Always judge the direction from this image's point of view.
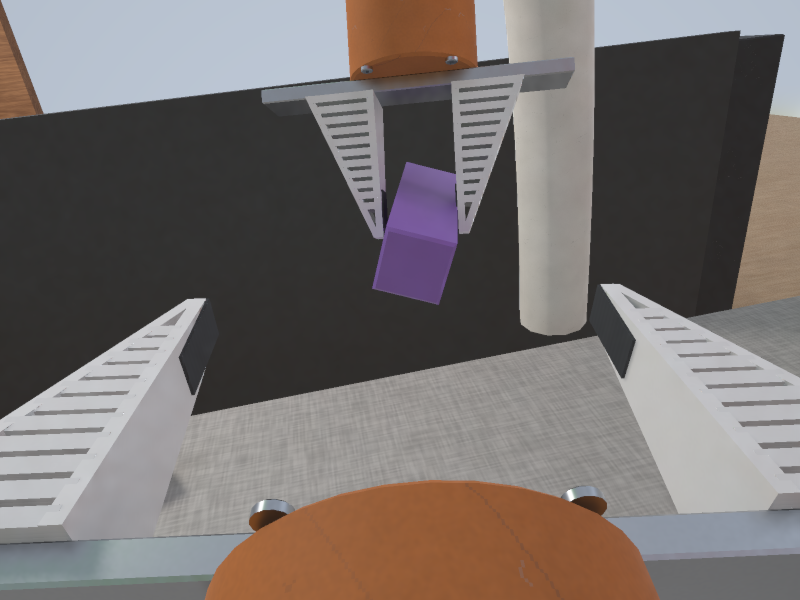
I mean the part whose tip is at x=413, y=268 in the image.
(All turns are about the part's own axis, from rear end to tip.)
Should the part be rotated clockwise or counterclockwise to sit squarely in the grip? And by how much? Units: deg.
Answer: Counterclockwise, 18.9°

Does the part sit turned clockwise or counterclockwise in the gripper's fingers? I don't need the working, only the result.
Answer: Clockwise

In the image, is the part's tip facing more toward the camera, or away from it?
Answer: Toward
